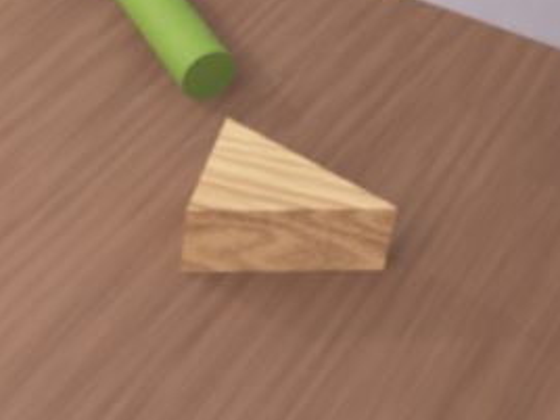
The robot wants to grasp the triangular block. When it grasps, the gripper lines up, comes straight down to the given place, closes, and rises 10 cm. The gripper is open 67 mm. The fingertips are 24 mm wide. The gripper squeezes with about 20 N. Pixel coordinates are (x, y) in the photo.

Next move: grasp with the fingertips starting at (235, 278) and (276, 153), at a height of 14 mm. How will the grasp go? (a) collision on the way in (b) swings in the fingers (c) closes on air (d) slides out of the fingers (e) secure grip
e
